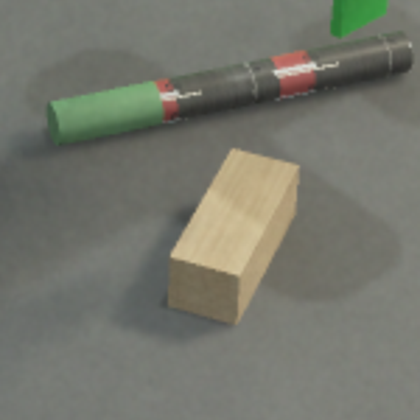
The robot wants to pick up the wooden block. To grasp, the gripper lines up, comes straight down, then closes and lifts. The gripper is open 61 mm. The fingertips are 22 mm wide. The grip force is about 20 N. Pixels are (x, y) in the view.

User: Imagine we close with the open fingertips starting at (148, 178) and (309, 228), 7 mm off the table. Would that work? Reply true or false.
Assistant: true
